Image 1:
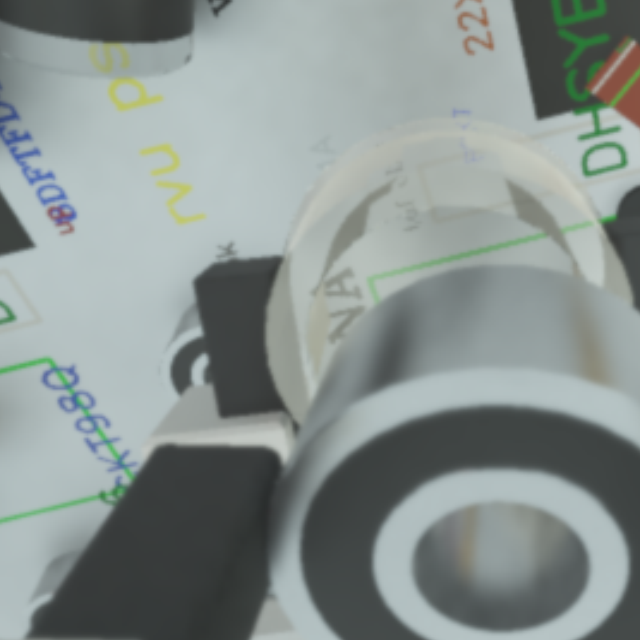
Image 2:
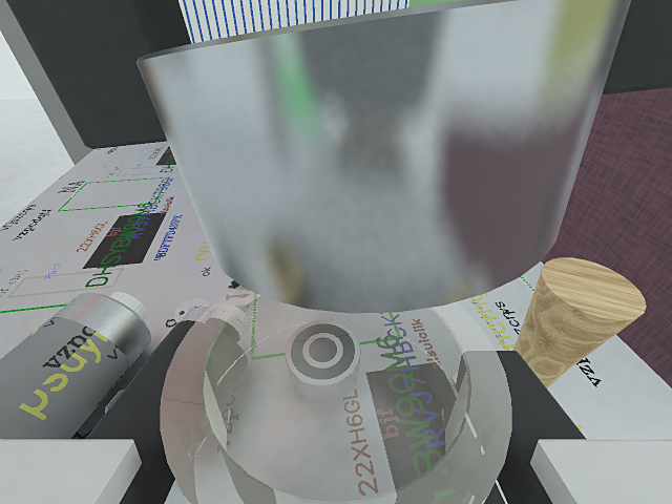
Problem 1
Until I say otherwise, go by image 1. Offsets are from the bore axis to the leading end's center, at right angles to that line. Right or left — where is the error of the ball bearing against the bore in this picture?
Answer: Right

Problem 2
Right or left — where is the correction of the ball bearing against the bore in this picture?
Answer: Left

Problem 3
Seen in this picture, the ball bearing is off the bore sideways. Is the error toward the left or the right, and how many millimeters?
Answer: Toward the right, 5.2 mm

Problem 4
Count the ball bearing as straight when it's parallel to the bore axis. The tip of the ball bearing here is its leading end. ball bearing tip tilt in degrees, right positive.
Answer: 7

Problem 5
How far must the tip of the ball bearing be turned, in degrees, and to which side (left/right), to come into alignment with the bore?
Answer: 7 degrees, left

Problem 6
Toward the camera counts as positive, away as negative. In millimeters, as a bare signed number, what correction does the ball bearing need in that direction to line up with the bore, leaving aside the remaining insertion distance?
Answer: -3.4

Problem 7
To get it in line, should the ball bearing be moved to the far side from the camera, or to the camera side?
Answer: To the far side from the camera, 3.4 mm.
